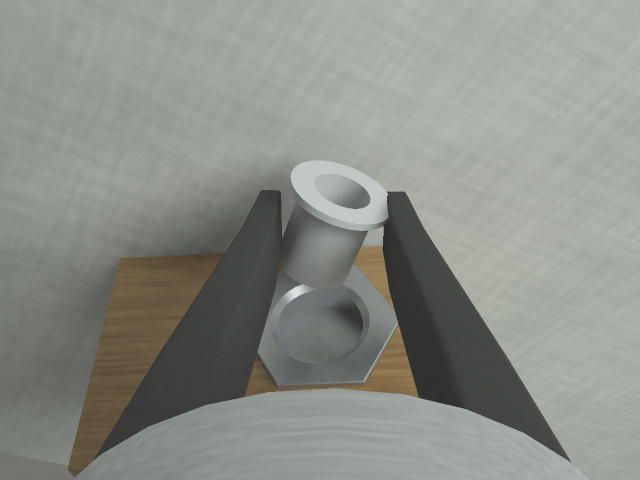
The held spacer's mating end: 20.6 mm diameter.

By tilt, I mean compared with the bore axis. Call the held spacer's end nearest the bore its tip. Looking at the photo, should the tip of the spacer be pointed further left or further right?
It should be pointed further right.
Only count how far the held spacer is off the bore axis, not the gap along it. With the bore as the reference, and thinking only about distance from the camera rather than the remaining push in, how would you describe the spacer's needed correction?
Closer to the camera
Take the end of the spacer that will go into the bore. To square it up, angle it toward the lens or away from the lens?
Away from the lens
